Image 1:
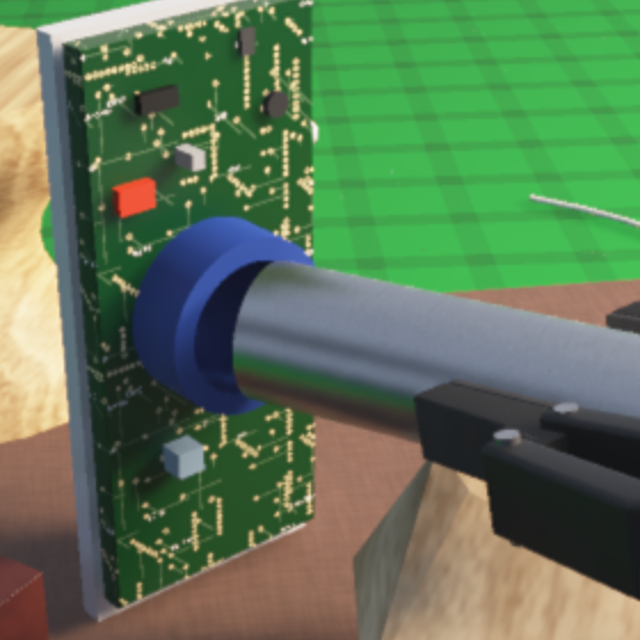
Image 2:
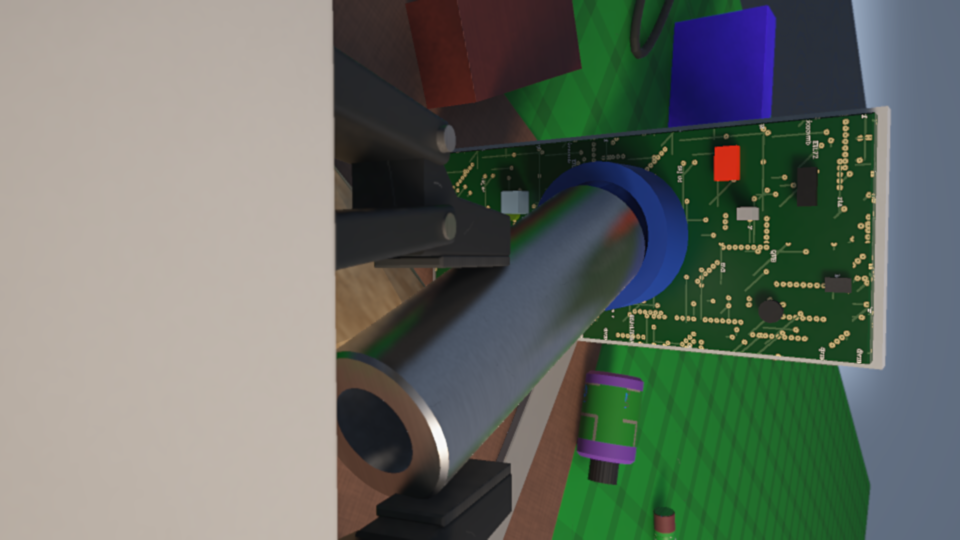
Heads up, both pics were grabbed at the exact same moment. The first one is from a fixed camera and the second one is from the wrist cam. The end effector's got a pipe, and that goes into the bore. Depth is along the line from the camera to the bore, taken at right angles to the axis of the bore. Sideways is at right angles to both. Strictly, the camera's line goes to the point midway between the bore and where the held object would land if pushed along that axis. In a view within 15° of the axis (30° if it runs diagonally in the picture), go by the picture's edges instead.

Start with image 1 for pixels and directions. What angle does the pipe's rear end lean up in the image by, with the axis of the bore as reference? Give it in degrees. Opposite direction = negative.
13
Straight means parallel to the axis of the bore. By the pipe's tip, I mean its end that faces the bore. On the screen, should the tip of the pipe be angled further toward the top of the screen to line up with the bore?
Yes
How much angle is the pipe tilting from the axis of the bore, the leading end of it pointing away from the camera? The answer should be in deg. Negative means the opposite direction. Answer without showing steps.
-16
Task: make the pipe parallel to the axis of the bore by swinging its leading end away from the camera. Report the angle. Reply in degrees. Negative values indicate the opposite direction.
16
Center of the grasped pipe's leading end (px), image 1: (270, 330)
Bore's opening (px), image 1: (250, 327)
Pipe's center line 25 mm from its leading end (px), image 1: (365, 353)
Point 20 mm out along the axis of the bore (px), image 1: (305, 357)
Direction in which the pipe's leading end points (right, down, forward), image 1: [-0.83, -0.20, 0.52]
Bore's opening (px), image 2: (595, 236)
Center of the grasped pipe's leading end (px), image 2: (589, 240)
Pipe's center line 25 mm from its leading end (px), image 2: (550, 274)
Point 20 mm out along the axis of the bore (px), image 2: (563, 237)
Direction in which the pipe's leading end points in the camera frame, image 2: [0.54, -0.40, 0.74]
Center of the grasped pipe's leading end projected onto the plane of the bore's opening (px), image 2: (599, 239)
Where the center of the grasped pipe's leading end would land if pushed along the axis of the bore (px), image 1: (253, 321)
